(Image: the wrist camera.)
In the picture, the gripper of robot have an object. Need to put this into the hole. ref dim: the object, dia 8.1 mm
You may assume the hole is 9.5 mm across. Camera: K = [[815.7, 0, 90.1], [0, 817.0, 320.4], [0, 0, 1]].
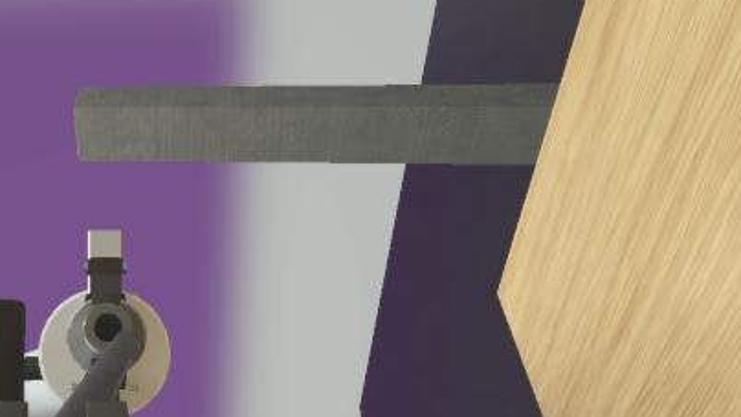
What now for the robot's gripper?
Swing the object's back end 7° right and 10° up in the image, pivoting on its tip. Move the object 6 mm left and 6 mm up in the image. Then slide it straight in.
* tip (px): (126, 342)
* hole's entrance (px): (108, 327)
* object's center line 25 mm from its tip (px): (119, 355)
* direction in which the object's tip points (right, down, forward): [0.13, -0.11, 0.99]
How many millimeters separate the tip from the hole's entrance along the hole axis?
Hard to tell from nearly end-on: probably 0 to 22 mm. A look from the side would help.
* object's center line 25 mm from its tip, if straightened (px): (129, 338)
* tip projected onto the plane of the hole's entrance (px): (125, 344)
